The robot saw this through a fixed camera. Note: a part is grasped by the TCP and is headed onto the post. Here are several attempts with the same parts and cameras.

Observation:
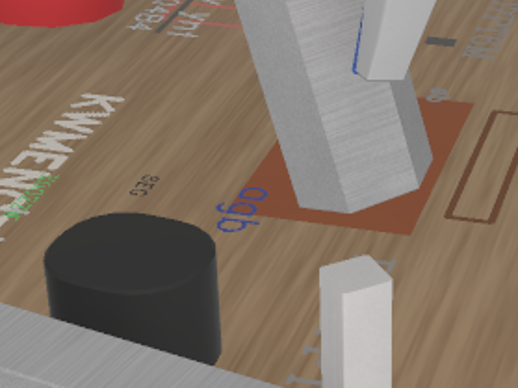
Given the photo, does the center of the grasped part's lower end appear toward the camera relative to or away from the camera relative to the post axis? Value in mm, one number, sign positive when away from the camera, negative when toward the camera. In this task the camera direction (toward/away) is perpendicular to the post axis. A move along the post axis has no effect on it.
+1
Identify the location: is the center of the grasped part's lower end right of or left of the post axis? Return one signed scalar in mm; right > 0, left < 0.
+3
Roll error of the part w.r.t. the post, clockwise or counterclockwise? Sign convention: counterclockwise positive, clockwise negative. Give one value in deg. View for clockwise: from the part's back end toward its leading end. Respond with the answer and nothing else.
-10

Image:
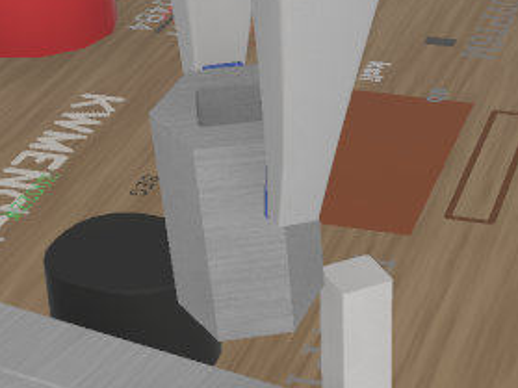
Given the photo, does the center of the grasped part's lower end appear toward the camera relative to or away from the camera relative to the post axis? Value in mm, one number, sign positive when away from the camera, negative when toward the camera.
-11
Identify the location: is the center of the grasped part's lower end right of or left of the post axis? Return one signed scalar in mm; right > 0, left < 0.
-23
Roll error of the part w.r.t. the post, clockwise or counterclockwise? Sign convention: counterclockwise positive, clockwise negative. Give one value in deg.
-20

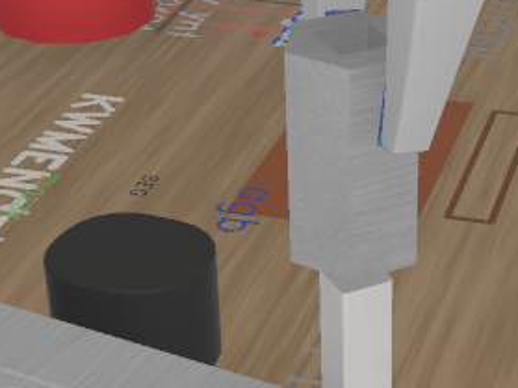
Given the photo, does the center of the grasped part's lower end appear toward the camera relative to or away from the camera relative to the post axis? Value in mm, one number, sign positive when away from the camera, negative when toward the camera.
0
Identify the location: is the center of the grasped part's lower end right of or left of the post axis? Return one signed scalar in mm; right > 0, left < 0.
0
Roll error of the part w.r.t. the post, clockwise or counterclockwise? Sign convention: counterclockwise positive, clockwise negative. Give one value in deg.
0

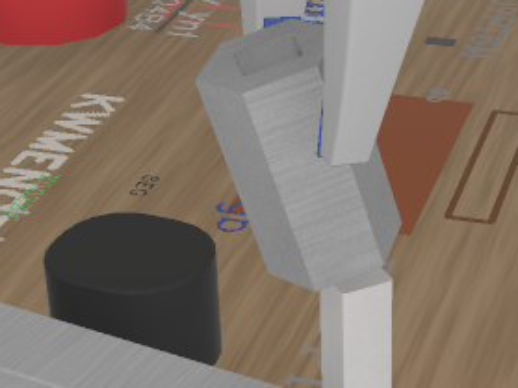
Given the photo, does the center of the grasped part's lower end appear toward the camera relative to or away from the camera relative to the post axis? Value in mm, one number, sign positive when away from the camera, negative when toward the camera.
-1
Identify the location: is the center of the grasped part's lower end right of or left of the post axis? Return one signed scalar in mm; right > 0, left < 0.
-4
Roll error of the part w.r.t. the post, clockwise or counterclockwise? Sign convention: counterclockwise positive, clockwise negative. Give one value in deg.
-14

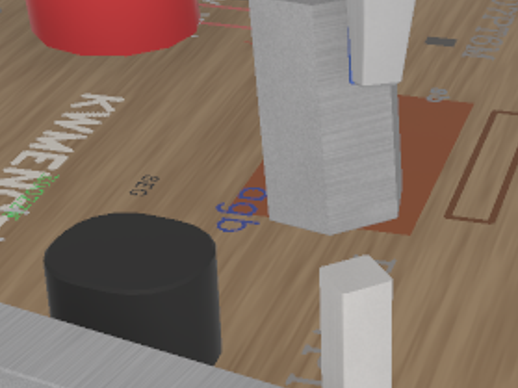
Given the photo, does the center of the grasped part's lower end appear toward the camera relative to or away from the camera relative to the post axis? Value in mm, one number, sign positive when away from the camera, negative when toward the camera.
-3
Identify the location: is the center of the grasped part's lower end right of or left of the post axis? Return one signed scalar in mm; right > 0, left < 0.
-4
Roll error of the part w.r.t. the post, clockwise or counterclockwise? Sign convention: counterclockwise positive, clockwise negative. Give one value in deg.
-2

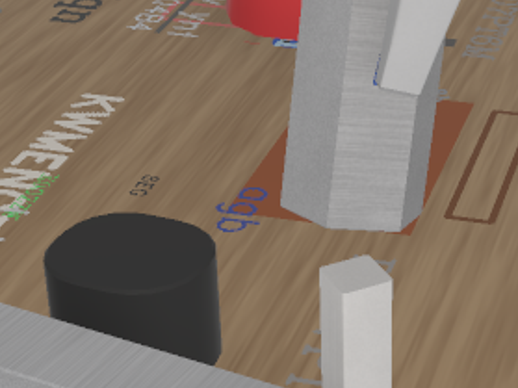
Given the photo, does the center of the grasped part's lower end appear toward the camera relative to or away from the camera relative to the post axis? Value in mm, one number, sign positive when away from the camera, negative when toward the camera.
-2
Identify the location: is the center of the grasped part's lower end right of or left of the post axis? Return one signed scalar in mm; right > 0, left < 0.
-1
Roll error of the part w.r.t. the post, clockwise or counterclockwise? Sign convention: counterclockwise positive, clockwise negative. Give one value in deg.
-17

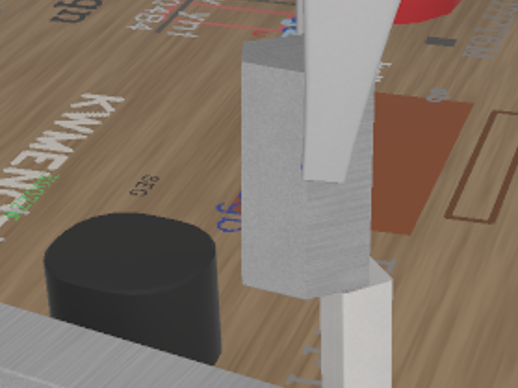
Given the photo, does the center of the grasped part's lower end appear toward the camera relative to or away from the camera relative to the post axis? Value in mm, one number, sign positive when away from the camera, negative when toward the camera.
-4
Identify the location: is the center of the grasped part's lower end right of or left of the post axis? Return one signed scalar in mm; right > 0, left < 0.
-11
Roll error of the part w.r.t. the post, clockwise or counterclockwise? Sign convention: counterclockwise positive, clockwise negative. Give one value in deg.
+5

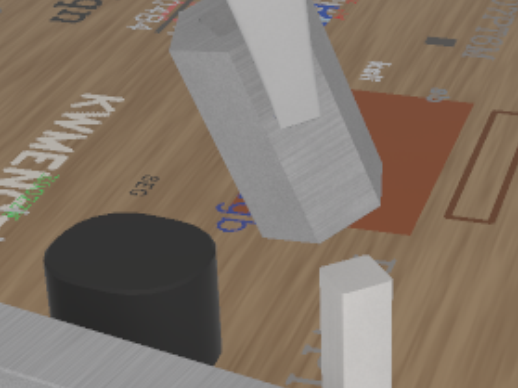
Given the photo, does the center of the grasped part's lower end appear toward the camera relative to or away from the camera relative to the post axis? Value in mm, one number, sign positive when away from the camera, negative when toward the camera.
+3
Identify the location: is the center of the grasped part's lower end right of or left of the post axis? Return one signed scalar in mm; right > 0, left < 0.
-7
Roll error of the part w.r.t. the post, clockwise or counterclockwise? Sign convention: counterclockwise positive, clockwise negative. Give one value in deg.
0
